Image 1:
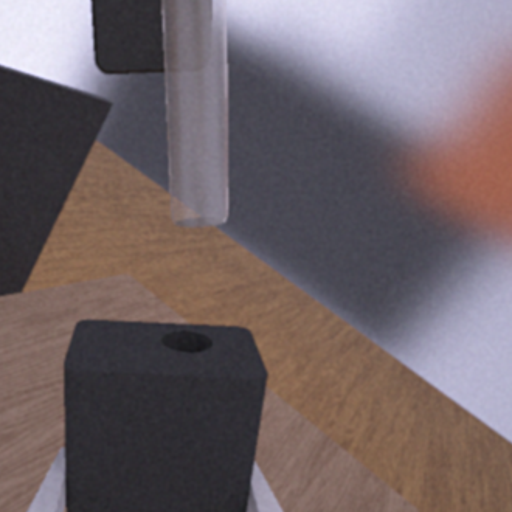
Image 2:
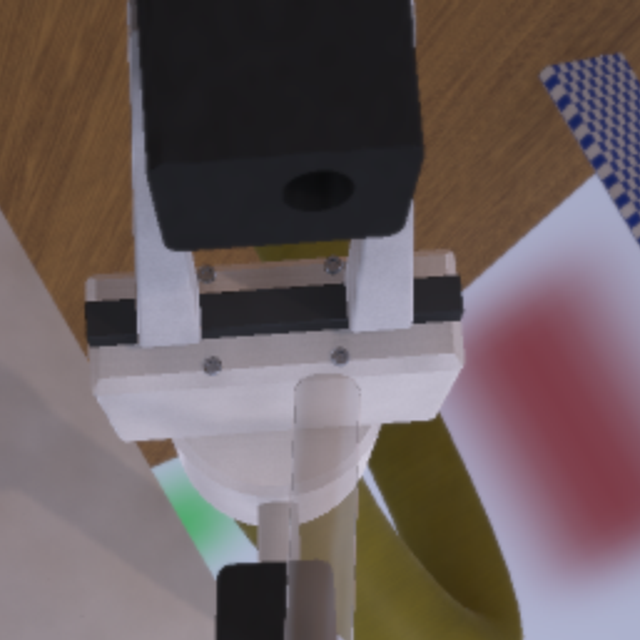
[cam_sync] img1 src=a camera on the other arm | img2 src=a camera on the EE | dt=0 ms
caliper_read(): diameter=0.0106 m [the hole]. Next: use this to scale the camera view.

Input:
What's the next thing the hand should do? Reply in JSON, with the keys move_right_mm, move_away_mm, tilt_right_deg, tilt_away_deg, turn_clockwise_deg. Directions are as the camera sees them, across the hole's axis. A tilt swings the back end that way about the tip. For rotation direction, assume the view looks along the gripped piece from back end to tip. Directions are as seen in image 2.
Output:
{"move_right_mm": 0.8, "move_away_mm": -6.7, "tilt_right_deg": 6, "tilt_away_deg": 3, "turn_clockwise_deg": 0}
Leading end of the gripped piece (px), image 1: [199, 222]
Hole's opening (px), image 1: [187, 341]
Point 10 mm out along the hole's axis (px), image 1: [190, 295]
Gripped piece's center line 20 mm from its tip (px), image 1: [196, 99]
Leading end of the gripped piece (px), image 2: [327, 384]
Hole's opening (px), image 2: [317, 192]
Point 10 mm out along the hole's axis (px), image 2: [323, 258]
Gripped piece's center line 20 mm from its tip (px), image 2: [323, 515]
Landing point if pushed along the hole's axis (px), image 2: [314, 216]
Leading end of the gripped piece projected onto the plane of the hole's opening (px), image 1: [187, 355]
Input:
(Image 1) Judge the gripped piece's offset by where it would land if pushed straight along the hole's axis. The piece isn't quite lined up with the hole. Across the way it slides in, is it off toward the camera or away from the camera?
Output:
toward
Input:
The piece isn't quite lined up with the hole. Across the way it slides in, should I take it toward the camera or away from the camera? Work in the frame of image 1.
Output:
away
